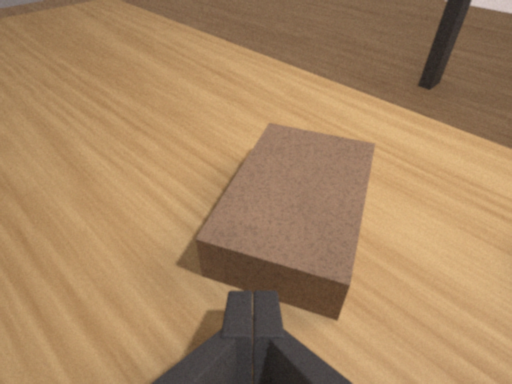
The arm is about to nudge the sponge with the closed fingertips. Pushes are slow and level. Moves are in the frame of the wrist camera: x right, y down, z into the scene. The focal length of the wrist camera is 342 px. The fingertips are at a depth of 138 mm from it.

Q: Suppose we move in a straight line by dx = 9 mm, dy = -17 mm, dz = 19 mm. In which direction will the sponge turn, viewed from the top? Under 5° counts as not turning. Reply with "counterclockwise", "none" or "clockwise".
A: none
